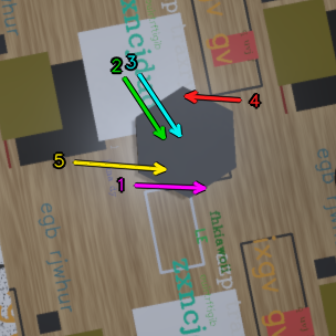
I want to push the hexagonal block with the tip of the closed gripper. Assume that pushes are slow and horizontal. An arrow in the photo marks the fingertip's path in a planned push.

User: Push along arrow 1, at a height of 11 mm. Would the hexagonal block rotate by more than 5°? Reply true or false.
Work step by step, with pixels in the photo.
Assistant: The push goes from (136, 185) to (203, 188).
In the photo, it goes mostly right.
The center of mass is at (184, 142).
The push's line passes below the center of mass.
Pushing right, below the center of mass, turns it counterclockwise.
Answer: true
